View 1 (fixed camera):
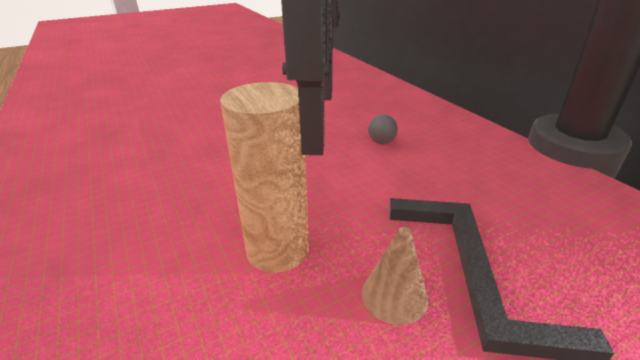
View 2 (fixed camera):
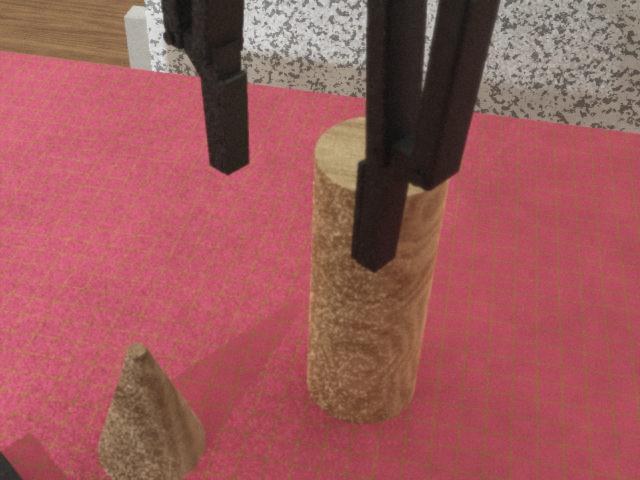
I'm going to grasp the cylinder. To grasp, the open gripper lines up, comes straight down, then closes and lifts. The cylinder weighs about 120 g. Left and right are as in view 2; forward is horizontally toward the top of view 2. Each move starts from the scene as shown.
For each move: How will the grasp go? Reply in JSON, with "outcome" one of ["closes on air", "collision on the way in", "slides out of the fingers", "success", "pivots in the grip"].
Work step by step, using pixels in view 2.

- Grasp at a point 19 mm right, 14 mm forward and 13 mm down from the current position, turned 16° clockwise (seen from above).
Open fingertips: [309, 169] and [395, 260]
Their height above the table: 97 mm
Way in: clear.
The fingers overlap it by 22 mm from their tips.
Width at the pads: 44 mm
Once gripped, the pads press on it about 20° from head-on.
Weight: about 120 g
Center of mass: [370, 280], 11 mm horizontally from the middle of where it's gripped
The pads can hold that.
Answer: {"outcome": "success"}

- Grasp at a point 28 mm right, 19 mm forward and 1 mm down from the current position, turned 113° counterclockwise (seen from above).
Open fingertips: [349, 225] and [401, 133]
Their height above the table: 110 mm
Way in: clear.
The fingers overlap it by 10 mm from their tips.
Width at the pads: 46 mm
Once gripped, the pads press on it head-on.
Weight: about 120 g
Center of mass: [370, 280], 3 mm horizontally from the middle of where it's gripped
The pads can hold that.
Answer: {"outcome": "success"}

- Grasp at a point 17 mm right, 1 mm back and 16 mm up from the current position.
Open fingertips: [288, 135] and [421, 213]
Their height above the table: 126 mm
Way in: clear.
Between the pads: nothing. They close 6 mm short of it.
Answer: {"outcome": "closes on air"}

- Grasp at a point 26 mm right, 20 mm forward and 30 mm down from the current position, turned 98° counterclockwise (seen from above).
Open fingertips: [323, 280] and [407, 199]
Their height above the table: 80 mm
Way in: clear.
The fingers overlap it by 40 mm from their tips.
Width at the pads: 46 mm
Once gripped, the pads press on it head-on.
Weight: about 120 g
Center of mass: [370, 280], 3 mm horizontally from the middle of where it's gripped
The pads can hold that.
Answer: {"outcome": "success"}

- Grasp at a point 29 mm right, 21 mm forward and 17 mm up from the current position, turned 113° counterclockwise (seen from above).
Open fingertips: [357, 179] and [410, 90]
Their height above the table: 127 mm
Way in: clear.
Between the pads: nothing. They close 7 mm short of it.
Answer: {"outcome": "closes on air"}
